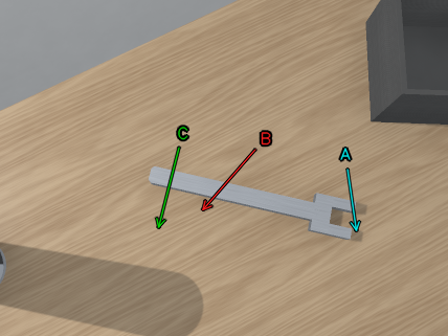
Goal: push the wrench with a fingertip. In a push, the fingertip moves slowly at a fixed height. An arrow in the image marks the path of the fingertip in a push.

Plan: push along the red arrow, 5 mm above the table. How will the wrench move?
It slides, and turns counterclockwise by about 20° (seen from above).
